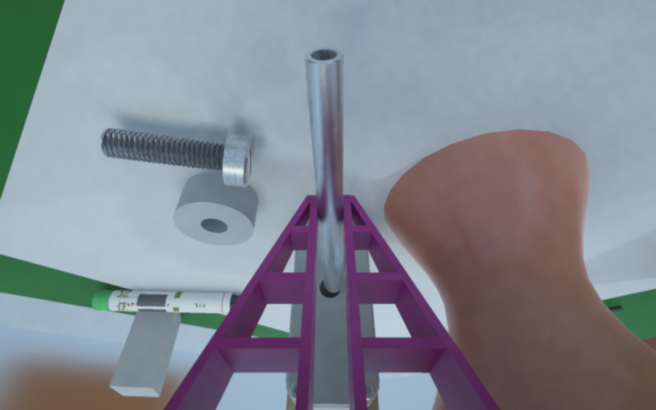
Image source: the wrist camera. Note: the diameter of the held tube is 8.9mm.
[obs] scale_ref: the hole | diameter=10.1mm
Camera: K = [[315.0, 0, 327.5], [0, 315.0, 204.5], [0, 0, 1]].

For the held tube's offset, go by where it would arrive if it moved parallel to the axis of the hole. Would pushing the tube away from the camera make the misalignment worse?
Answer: Yes
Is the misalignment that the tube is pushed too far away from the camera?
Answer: Yes
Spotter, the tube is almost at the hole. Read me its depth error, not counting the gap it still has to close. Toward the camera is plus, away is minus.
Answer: -1.0 mm
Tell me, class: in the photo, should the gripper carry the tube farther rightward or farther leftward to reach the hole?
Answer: It should carry it farther leftward.
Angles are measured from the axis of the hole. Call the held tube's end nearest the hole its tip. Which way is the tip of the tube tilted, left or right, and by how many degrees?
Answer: Right, 2 degrees
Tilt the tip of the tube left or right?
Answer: Left
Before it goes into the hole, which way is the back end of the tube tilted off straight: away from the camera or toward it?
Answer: The back end is tilted 5° away from the camera.
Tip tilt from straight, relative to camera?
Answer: 5° toward the camera.
